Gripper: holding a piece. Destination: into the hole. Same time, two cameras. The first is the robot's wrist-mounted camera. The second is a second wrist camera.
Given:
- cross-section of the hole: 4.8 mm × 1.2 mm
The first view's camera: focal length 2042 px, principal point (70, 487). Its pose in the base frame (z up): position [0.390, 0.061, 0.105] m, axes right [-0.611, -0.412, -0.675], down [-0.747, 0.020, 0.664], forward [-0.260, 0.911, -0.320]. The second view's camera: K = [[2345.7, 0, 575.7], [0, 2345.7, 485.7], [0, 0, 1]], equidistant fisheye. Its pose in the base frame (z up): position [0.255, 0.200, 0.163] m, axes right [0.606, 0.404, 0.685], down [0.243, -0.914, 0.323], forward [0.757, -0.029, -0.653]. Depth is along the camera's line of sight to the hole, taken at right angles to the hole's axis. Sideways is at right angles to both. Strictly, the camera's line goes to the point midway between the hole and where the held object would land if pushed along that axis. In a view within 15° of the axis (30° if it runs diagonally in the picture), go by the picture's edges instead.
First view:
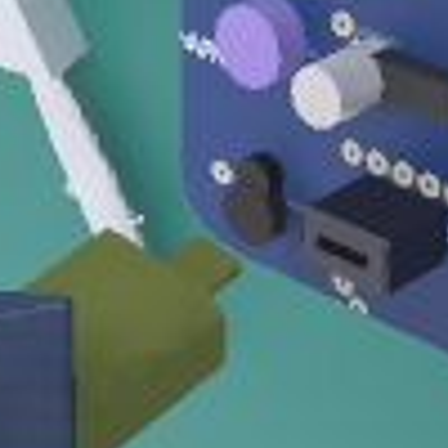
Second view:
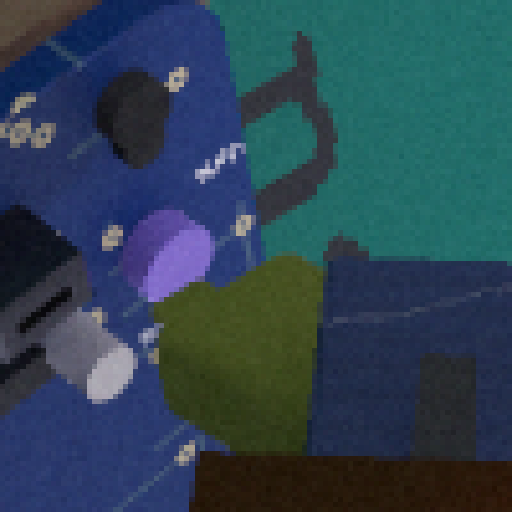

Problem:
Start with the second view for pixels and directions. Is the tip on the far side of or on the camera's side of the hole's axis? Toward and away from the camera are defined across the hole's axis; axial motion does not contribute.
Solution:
far side
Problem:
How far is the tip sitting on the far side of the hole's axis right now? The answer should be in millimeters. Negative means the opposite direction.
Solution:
3
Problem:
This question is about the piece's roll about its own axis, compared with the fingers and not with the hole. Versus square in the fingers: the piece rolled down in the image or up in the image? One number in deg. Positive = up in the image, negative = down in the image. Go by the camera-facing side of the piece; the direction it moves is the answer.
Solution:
0
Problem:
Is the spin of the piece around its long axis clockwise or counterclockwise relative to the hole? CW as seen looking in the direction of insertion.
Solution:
clockwise
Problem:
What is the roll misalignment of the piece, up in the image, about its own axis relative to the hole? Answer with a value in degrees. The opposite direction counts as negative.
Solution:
9
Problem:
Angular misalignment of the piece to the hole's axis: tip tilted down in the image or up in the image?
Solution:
down
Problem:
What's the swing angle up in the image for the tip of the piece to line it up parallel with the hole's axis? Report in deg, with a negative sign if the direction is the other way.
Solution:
5
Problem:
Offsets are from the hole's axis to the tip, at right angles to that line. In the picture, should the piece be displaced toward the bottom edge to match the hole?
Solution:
Yes
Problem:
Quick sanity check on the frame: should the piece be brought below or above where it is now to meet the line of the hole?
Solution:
Below
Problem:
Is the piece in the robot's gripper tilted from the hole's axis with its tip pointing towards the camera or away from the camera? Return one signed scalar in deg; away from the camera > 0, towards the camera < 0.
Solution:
10
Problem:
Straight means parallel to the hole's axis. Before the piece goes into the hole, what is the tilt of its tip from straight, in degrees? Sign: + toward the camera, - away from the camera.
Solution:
-10°
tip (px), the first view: (221, 252)
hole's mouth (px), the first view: (342, 253)
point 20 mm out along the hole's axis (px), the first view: (156, 357)
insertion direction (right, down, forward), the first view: [0.72, -0.43, 0.55]
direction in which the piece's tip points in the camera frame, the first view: [0.71, -0.57, 0.41]
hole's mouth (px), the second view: (46, 310)
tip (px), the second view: (174, 297)
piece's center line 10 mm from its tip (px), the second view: (267, 352)
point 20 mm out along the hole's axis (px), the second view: (237, 467)
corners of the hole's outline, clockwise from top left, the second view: (18, 325), (71, 285), (74, 296), (21, 336)
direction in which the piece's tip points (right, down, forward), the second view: [-0.72, -0.41, 0.56]
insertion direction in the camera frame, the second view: [-0.73, -0.54, 0.41]
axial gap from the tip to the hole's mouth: 6 mm
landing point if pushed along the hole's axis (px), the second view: (119, 254)
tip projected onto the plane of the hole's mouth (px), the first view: (274, 223)
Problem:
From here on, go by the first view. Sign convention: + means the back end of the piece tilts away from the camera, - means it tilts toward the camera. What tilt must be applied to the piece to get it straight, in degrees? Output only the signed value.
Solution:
-8
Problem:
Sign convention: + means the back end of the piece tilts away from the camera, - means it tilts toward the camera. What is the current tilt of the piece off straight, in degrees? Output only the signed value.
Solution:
+8
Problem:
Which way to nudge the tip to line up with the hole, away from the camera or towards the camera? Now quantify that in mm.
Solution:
towards, 5 mm
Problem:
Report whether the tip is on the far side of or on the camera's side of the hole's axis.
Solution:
far side
